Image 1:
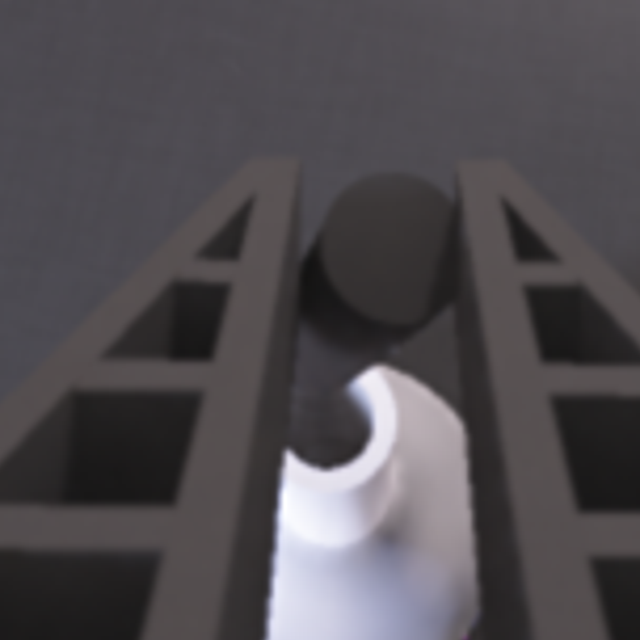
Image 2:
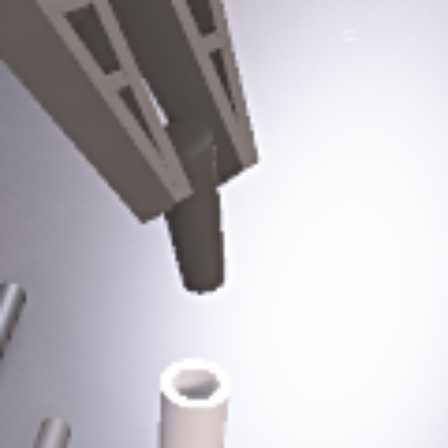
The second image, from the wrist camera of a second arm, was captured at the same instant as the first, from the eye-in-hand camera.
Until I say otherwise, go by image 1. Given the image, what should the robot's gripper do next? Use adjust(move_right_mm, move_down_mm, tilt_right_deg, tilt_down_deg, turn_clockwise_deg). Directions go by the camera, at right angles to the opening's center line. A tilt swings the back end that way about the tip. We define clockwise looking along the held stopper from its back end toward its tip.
adjust(0.0, -0.1, -12, -3, 0)
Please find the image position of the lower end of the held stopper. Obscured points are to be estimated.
(318, 346)
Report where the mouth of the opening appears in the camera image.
(327, 419)
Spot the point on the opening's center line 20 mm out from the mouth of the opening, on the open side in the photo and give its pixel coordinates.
(322, 374)
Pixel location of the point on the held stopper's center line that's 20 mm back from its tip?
(356, 297)
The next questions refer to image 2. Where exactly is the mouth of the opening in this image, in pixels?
(196, 383)
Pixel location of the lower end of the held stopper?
(204, 278)
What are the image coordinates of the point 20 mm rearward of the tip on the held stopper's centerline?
(191, 206)
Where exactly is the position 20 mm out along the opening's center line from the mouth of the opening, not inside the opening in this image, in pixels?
(201, 318)
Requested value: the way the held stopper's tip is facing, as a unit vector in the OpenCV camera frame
[0.19, 0.59, 0.78]
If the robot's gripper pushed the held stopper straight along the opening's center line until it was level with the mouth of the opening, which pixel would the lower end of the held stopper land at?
(195, 383)
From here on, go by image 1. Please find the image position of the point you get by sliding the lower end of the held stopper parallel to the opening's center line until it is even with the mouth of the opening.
(327, 419)
